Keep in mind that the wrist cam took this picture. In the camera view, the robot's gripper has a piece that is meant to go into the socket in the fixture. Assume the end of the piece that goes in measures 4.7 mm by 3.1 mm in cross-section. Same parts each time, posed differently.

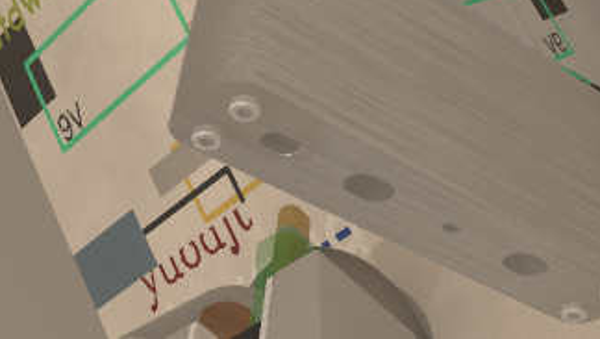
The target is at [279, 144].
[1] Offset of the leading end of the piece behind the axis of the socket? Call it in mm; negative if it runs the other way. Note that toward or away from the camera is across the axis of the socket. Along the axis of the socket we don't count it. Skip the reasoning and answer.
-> 4.7
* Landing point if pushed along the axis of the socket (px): [299, 166]

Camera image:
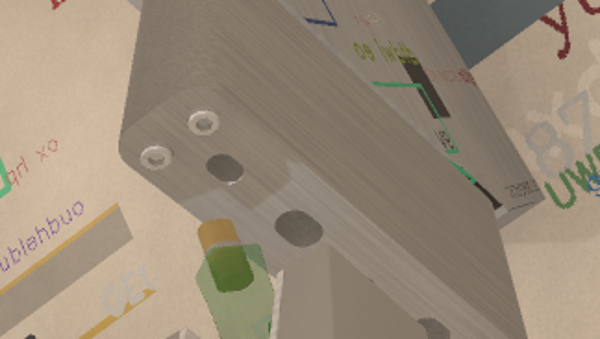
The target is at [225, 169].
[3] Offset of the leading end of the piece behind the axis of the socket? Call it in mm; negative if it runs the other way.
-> 1.1
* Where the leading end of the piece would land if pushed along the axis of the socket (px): [217, 175]

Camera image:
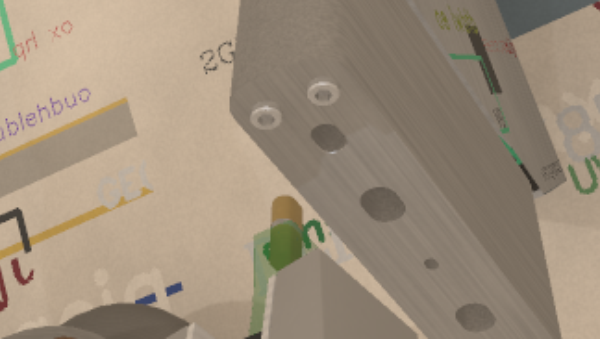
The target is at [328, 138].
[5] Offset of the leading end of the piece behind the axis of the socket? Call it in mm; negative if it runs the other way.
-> 5.6
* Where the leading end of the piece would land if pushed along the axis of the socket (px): [289, 169]

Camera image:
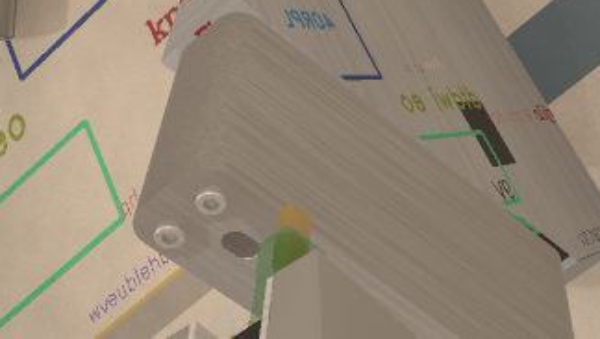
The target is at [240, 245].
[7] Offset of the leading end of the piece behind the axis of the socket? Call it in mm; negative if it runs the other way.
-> -8.4
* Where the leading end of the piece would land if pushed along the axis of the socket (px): [297, 203]

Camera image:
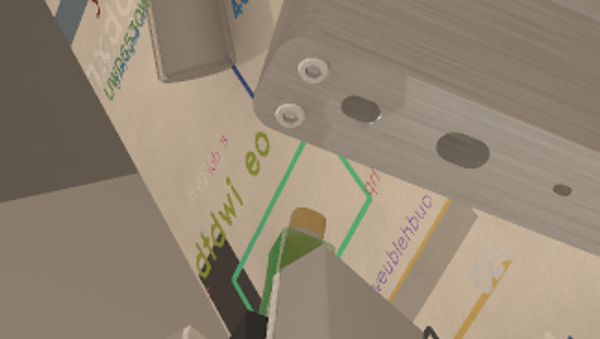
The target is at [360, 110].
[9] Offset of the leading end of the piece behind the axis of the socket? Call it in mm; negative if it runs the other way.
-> 9.9
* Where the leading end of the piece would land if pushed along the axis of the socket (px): [320, 161]

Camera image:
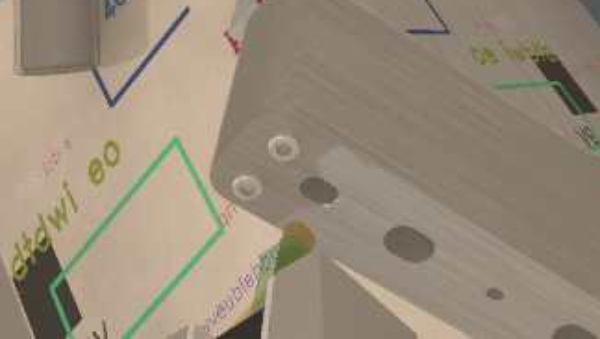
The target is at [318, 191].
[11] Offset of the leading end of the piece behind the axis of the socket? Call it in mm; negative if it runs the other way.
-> 3.0
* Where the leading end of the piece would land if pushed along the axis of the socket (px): [303, 208]

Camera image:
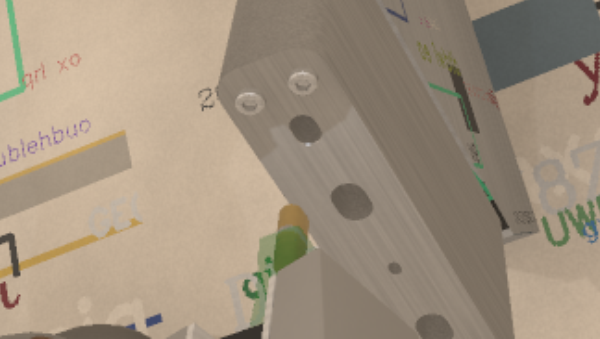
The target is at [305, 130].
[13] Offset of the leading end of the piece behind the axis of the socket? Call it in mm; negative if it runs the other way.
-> 0.2
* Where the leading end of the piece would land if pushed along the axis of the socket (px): [303, 131]

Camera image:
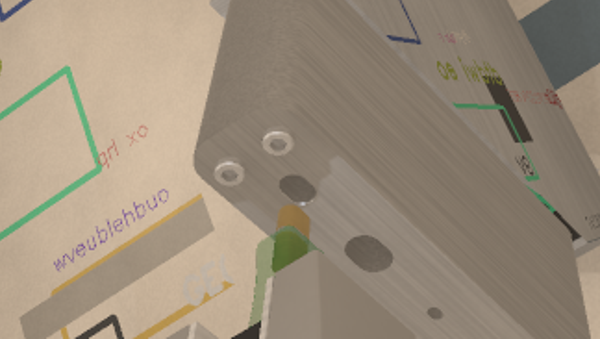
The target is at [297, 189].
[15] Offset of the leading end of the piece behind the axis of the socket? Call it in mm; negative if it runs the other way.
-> 0.0
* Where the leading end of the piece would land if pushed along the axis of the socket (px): [297, 189]
